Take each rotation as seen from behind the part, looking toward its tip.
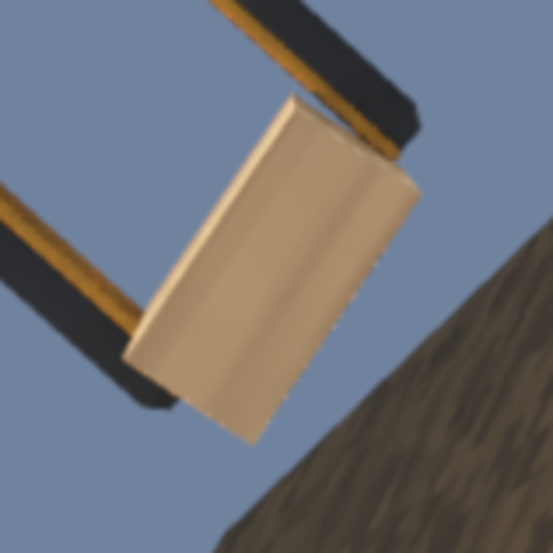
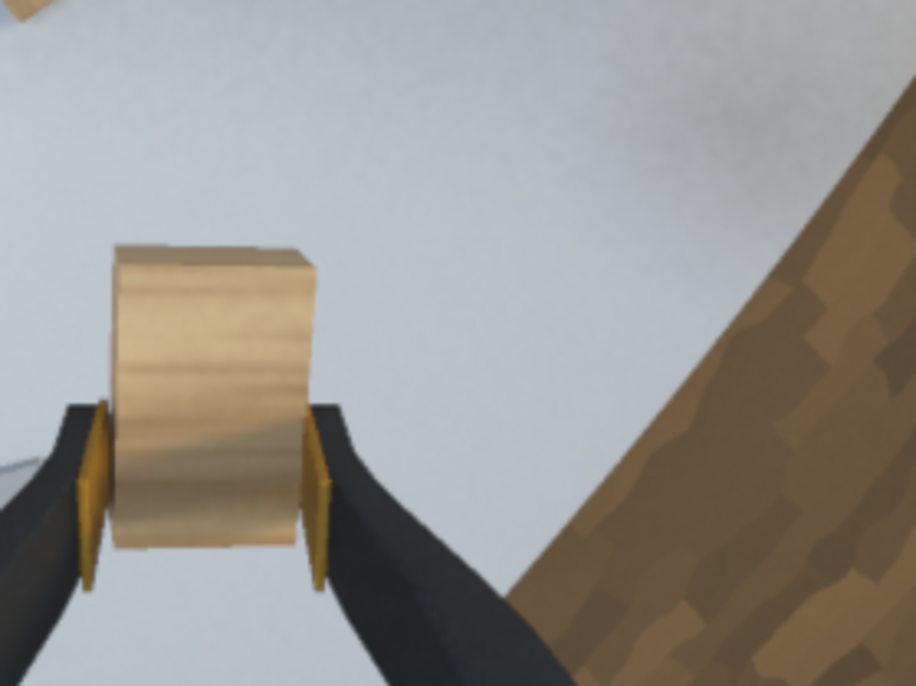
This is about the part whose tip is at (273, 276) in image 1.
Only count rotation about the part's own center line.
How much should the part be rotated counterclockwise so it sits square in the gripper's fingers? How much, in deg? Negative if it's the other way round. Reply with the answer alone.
8
